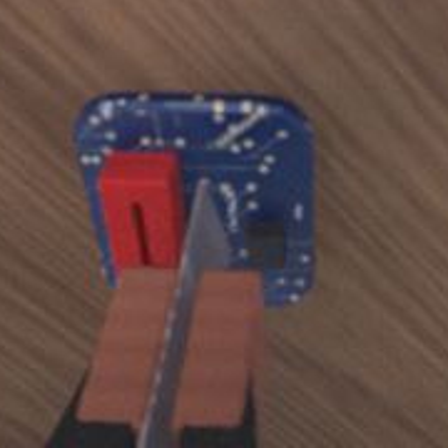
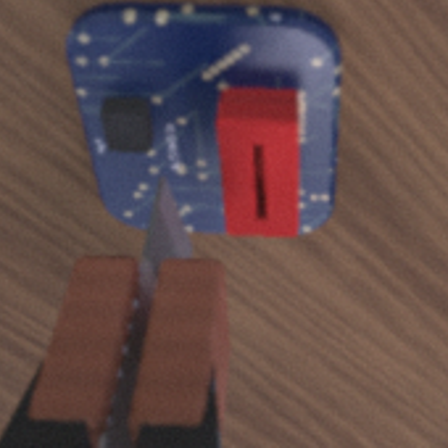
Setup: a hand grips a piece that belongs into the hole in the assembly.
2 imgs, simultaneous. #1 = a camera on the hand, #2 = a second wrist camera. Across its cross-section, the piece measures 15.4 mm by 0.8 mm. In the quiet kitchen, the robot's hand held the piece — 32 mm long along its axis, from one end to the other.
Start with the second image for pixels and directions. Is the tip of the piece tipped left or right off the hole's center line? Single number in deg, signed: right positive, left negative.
0
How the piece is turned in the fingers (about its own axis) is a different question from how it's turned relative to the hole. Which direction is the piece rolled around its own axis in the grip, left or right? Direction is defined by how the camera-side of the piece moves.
Left
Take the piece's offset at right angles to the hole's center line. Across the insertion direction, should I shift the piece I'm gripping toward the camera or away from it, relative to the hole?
I should shift it toward the camera.
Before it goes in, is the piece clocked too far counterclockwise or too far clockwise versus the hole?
counterclockwise
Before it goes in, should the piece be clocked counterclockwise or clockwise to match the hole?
clockwise
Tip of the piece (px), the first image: (215, 216)
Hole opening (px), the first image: (142, 241)
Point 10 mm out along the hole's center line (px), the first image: (119, 314)
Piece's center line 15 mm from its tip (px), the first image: (191, 336)
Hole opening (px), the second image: (259, 184)
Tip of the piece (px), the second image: (176, 213)
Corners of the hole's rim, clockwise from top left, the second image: (252, 145), (263, 146), (266, 219), (256, 219)
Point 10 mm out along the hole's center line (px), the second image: (252, 266)
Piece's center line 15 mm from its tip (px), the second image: (151, 340)
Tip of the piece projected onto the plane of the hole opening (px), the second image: (177, 209)
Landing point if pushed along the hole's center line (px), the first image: (216, 213)
